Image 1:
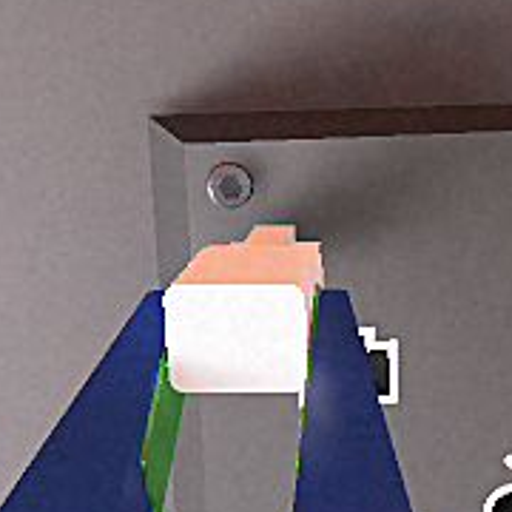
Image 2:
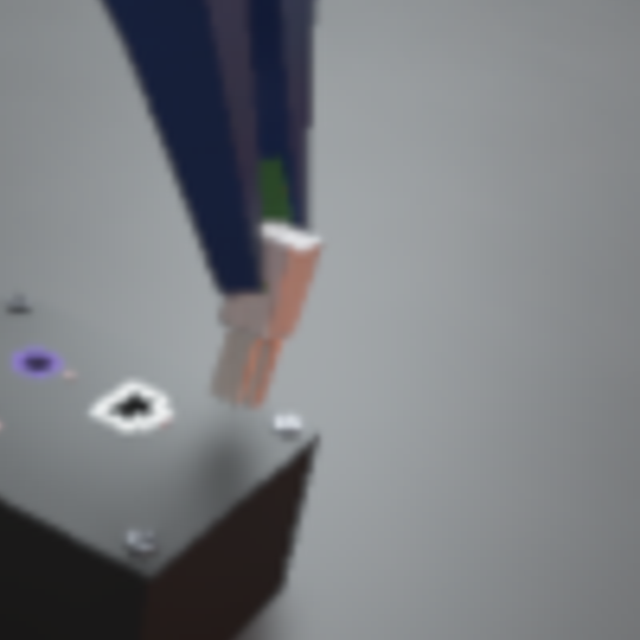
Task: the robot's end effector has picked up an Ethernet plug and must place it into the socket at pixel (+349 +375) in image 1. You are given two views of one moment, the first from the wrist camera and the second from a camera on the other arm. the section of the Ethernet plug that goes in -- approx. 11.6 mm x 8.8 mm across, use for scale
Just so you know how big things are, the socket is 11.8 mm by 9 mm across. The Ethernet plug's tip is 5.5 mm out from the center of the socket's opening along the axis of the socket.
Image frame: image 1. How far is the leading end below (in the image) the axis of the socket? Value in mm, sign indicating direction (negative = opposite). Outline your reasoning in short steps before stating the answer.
Leading end at (277, 266), socket at (349, 375)
Gap along the axis ≈ 5.5 mm
Pushed straight in, it lands at (269, 259)
Its miss has a component of 122.6 px up in the image
Scale that way ≈ 7.03 px/mm
Offset = 122.6 / 7.03 = 17.4 mm
So: -17.4
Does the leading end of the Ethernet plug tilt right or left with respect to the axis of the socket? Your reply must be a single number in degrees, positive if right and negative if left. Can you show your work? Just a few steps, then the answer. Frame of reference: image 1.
Leading end at (277, 266)
30 mm back along its center line: (243, 326)
If it were straight, that would be at (331, 318)
The difference has a component of 84.9 px left
At about 9.02 px/mm, that's 84.9 / 9.02 = 9.4 mm
Its tail end leans asin(9.4 / 30) = 18° that way, so its leading end points right
So: 18
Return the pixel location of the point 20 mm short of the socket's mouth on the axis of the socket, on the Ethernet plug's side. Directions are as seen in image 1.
(387, 417)
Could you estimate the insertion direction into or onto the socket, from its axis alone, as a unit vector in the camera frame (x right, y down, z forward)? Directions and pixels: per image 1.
[-0.32, -0.26, 0.91]
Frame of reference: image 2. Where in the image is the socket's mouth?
(131, 406)
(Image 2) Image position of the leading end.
(234, 396)
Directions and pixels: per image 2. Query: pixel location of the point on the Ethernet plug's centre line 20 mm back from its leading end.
(262, 305)
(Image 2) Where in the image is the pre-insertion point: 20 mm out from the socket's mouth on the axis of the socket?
(140, 323)
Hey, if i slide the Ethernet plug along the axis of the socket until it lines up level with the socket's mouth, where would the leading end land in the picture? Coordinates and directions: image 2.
(230, 419)
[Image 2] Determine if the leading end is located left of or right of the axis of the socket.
Right
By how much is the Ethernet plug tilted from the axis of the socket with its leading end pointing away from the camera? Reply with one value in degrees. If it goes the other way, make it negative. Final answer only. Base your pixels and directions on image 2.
-17
